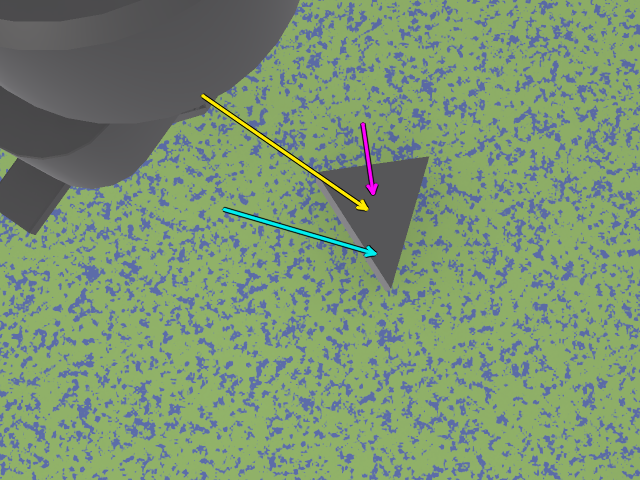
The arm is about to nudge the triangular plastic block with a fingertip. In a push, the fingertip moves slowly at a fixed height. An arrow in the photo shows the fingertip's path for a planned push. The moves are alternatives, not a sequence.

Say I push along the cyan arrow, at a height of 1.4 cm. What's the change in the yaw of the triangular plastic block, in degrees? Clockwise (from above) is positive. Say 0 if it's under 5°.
-26

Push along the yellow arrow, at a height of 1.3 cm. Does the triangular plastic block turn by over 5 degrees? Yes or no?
Yes
